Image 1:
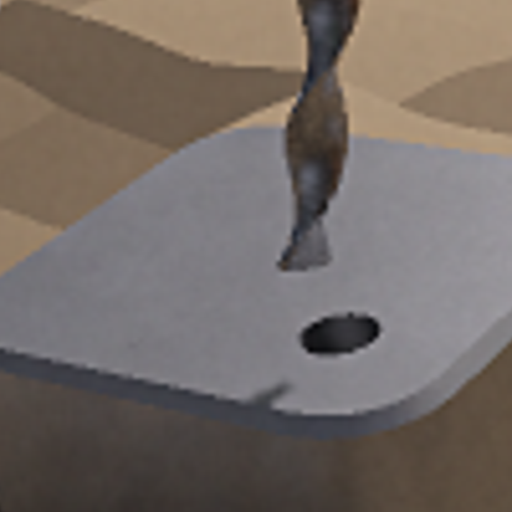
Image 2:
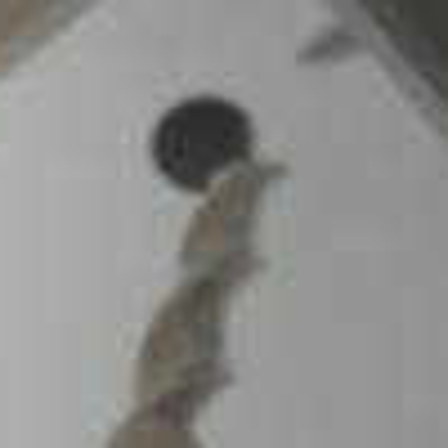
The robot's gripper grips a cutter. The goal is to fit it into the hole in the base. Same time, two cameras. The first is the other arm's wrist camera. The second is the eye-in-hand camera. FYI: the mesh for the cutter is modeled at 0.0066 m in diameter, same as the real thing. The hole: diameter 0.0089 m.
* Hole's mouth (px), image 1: [339, 334]
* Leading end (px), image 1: [305, 263]
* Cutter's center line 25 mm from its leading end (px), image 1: [325, 31]
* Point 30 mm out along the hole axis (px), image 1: [288, 72]
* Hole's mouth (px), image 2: [204, 145]
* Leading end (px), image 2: [251, 177]
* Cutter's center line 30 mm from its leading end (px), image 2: [189, 363]
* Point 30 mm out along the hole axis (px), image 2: [250, 333]
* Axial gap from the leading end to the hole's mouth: 10.2 mm
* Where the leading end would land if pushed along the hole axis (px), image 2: [235, 121]
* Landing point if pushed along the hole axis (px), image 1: [322, 348]
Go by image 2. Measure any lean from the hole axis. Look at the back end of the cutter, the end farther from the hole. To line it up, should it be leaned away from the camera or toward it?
Away
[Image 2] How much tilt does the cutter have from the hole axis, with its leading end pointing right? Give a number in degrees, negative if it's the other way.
+14
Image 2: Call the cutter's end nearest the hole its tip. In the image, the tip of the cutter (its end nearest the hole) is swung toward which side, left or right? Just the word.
right
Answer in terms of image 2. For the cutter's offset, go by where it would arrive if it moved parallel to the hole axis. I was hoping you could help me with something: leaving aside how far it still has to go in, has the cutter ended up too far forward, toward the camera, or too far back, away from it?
forward
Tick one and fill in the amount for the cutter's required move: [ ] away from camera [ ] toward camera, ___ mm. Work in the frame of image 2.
Away from camera, 1.3 mm
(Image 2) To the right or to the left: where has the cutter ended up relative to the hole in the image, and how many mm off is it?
To the right, 3.0 mm
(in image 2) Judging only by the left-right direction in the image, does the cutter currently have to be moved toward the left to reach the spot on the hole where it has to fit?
Yes
